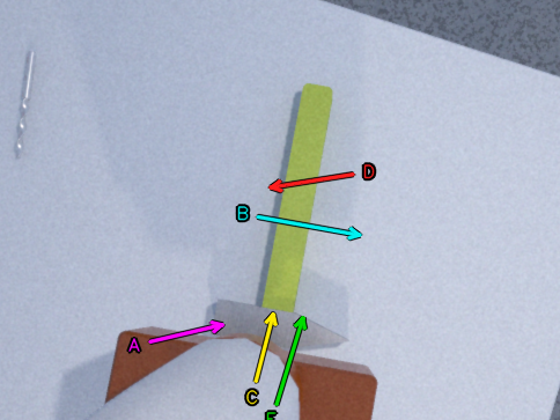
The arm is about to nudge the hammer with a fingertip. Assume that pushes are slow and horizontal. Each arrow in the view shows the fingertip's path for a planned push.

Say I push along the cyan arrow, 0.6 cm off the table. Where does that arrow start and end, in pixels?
From [258, 216] to [359, 235]

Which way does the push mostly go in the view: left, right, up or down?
right

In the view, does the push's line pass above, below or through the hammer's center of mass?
Above it

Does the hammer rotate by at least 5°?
Yes.
